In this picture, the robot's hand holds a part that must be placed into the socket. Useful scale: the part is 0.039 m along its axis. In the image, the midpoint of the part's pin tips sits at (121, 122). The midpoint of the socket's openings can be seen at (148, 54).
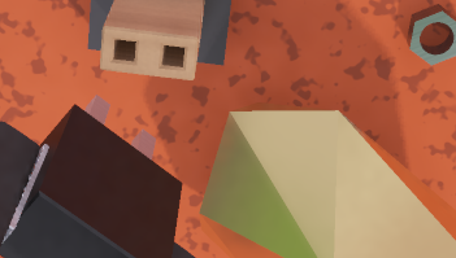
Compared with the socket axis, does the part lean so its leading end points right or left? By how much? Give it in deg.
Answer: 0.0 deg

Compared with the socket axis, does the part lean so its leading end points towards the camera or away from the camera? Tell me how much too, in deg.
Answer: 0.0 deg

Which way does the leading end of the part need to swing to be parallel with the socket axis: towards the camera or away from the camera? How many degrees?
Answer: 0.0 deg

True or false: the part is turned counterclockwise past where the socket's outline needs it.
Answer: False

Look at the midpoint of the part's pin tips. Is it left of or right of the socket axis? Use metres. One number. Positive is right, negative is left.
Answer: -0.0011

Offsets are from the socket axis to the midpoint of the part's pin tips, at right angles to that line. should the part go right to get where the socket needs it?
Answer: yes
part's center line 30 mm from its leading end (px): (91, 225)
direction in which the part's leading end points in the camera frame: [-0.03, -0.42, 0.91]
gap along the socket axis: 0.0289 m
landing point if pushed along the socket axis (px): (141, 53)
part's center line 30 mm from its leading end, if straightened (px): (91, 225)
